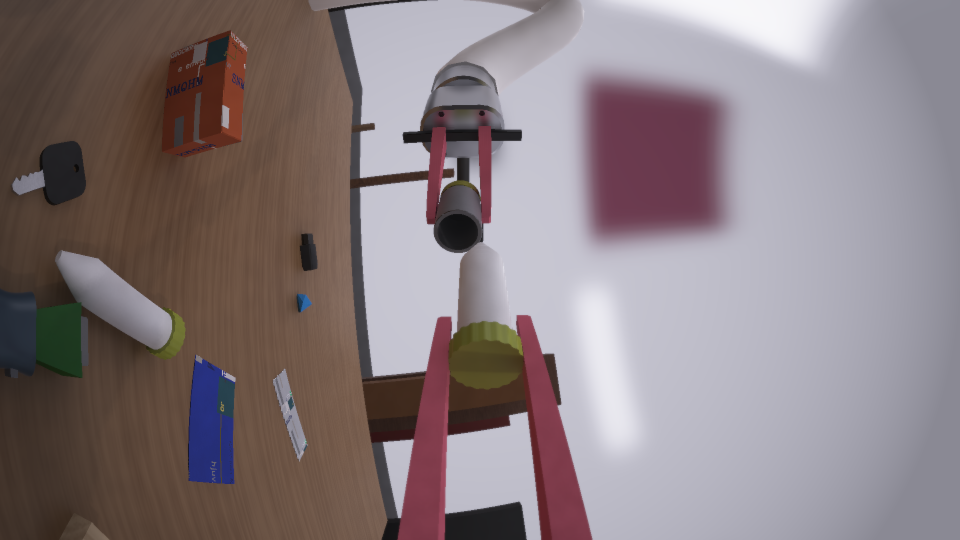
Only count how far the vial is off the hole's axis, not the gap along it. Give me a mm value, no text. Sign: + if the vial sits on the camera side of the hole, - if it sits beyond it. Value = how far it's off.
-6.3
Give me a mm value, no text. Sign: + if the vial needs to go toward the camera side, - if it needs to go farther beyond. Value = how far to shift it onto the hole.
6.3
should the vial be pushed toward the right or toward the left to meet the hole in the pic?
toward the left
